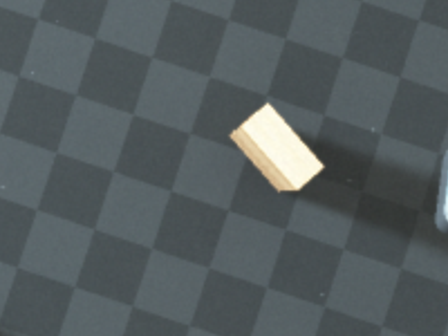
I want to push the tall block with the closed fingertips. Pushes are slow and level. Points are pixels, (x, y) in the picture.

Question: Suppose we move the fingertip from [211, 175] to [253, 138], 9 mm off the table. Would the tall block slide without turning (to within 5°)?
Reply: No
